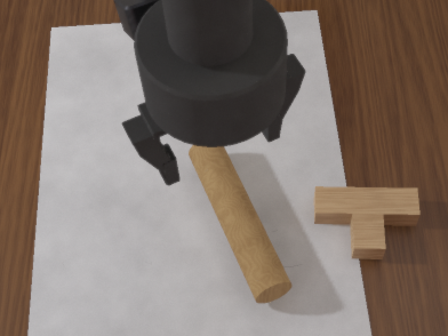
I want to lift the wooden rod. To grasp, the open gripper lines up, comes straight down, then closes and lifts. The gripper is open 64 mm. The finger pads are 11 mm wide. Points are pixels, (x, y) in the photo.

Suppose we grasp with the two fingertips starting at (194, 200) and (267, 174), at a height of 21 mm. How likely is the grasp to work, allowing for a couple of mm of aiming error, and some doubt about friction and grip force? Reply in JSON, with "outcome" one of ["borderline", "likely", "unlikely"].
{"outcome": "borderline"}
